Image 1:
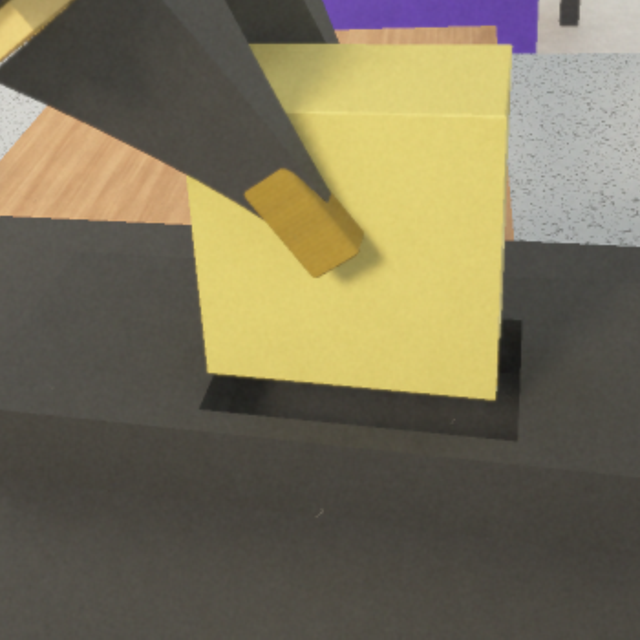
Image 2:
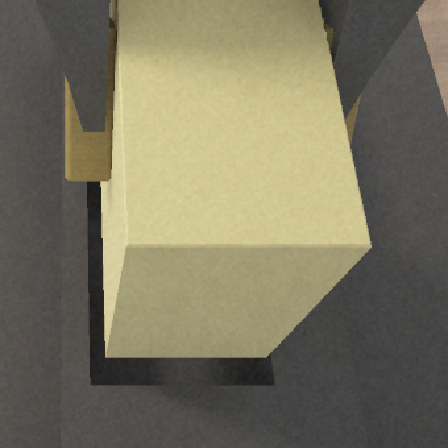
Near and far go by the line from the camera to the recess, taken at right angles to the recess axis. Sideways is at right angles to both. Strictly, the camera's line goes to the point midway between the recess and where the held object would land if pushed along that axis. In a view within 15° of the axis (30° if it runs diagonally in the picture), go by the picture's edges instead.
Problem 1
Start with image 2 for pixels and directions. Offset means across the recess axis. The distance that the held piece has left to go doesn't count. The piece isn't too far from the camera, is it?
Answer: Yes, it is.
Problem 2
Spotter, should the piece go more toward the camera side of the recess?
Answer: Yes
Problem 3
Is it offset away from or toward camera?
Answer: Away
